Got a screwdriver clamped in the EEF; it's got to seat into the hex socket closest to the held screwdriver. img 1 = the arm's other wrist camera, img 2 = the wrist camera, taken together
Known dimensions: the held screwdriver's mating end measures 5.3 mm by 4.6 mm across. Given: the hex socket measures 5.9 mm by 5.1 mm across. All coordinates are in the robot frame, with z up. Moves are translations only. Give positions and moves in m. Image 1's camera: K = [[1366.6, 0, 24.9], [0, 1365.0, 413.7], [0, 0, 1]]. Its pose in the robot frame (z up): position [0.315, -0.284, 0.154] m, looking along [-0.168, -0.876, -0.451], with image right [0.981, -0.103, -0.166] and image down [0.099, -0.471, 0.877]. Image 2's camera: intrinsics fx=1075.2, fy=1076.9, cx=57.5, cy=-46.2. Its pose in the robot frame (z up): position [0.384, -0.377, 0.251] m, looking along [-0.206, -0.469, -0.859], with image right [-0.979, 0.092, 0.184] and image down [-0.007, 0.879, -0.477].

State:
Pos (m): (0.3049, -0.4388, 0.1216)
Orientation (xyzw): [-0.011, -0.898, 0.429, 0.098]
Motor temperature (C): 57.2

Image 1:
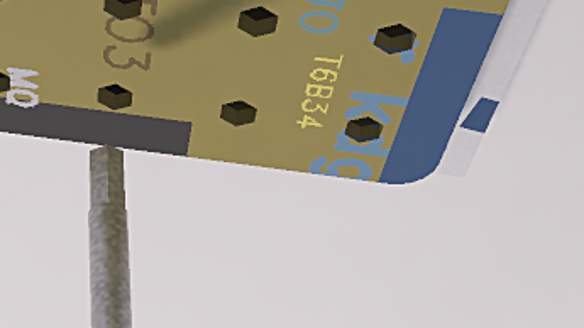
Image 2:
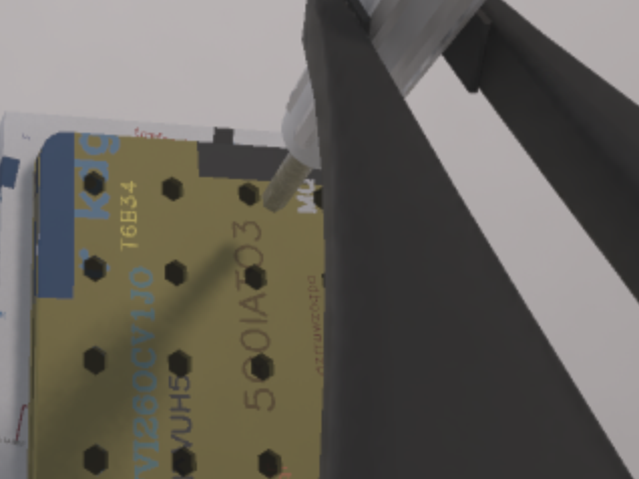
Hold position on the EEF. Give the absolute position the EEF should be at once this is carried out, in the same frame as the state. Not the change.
(0.3049, -0.4388, 0.1216)
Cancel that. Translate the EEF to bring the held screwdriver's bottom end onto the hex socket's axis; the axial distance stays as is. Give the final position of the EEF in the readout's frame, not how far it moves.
(0.3037, -0.4449, 0.1216)
